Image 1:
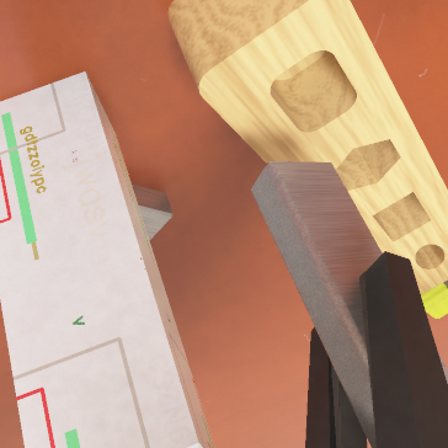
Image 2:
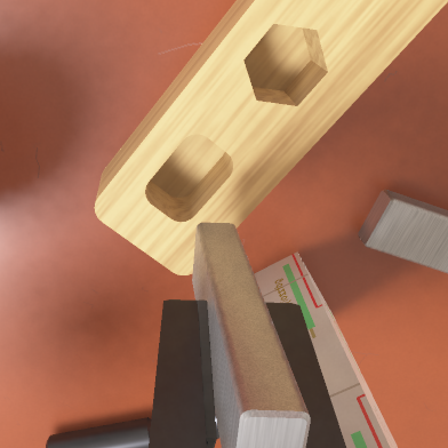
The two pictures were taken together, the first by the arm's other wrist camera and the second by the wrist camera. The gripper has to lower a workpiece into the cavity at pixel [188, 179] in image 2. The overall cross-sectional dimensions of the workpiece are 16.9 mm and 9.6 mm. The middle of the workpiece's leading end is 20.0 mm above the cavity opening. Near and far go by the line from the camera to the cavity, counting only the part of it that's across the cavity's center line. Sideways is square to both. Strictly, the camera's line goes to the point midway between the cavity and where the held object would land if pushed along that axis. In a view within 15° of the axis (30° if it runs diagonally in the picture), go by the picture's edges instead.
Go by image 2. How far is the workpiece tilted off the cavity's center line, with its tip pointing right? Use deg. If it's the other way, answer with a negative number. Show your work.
Tip at (213, 254)
50 mm back along its center line: (244, 368)
If it were straight, that would be at (237, 378)
The difference has a component of 8.1 px right
At about 5.81 px/mm, that's 8.1 / 5.81 = 1.4 mm
Its back end leans asin(1.4 / 50) = 2° that way, so its tip points left
So: -2
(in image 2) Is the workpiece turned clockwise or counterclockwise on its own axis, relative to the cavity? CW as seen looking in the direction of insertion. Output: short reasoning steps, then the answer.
Across its tip, its midline runs from (196, 253) to (230, 254)
Matched to the cavity, that would run from (200, 244) to (226, 263)
So it's rolled about 36° counterclockwise
So: Counterclockwise
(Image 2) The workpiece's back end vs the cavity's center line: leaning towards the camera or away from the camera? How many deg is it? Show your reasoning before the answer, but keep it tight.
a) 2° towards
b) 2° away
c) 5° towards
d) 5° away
Tip at (213, 254)
50 mm back along its center line: (244, 368)
If it were straight, that would be at (237, 378)
The difference has a component of 9.3 px towards the camera
At about 4.65 px/mm, that's 9.3 / 4.65 = 2.0 mm
Its back end leans asin(2.0 / 50) = 2° that way, so its tip points away from the camera
So: a
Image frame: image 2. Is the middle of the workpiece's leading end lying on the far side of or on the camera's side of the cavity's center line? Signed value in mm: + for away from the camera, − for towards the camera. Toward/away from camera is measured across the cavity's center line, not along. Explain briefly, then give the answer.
Image 2: tip at (213, 254), cavity at (188, 179)
Image 1: tip at (291, 175), cavity at (315, 94)
Let g be the gap along the axis, d the offset away from image 2's camera, and s the offset to the right in image 2
s ≈ 2.9 mm
In image 2 it looks 18.9 mm out along the axis: 0.33 g + 0.94 d - 0.02 s = 18.9
In image 1 it looks 11.8 mm out along the axis: 0.76 g - 0.38 d + 0.52 s = 11.8
Solving: g = 20.1 mm, d = 13.1 mm
So: 13.1
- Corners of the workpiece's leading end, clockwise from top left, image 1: (268, 161), (330, 162), (311, 188), (251, 188)
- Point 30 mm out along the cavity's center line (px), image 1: (370, 194)
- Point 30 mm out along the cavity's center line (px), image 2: (195, 223)
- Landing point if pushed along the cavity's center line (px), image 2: (207, 222)
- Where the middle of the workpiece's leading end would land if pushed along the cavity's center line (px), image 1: (259, 108)
